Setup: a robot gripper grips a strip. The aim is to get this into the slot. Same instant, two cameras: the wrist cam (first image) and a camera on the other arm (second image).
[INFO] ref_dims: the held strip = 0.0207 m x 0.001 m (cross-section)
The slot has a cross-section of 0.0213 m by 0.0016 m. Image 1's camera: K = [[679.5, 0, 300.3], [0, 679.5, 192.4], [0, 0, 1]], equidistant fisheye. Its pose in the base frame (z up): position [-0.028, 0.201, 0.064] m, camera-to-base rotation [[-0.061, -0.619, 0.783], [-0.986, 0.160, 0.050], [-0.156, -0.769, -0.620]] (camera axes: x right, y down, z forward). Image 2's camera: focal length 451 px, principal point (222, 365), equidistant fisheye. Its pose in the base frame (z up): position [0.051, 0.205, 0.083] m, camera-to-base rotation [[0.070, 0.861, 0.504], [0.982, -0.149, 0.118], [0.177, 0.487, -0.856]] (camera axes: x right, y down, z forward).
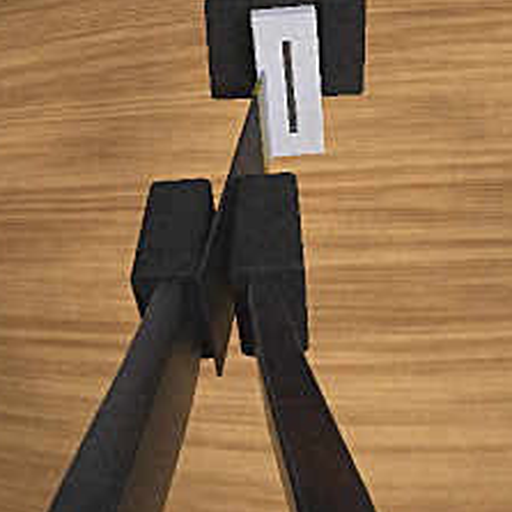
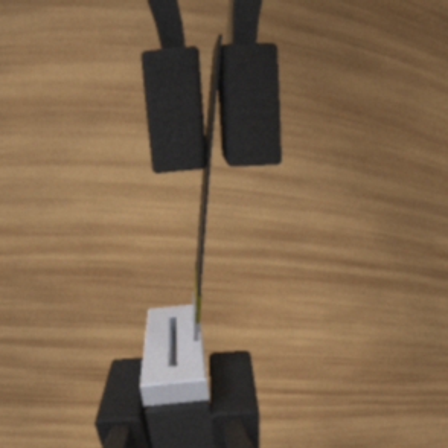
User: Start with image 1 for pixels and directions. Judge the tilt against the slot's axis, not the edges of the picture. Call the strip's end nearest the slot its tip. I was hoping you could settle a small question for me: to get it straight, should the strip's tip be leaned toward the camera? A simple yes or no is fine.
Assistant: No

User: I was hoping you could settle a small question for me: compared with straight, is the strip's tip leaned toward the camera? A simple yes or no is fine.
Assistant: Yes

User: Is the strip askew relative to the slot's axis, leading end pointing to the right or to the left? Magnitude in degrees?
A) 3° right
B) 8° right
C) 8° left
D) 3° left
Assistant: B

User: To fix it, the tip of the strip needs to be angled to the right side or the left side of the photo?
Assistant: It needs to be angled to the left side.

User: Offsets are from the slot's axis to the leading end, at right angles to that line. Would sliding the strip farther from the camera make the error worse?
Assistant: Yes

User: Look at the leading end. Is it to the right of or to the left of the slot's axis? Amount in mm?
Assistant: 5.0 mm left

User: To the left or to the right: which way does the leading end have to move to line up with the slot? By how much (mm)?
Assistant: 5.0 mm right
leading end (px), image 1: (266, 114)
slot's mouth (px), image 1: (289, 89)
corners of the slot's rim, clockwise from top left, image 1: (281, 42), (289, 41), (297, 134), (289, 134)
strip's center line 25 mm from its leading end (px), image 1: (247, 185)
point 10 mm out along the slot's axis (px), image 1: (291, 112)
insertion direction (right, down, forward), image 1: [-0.05, -0.56, 0.82]
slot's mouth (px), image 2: (173, 338)
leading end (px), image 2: (195, 319)
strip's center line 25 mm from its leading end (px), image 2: (203, 209)
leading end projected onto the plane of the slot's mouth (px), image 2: (196, 326)
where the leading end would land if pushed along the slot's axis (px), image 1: (266, 110)
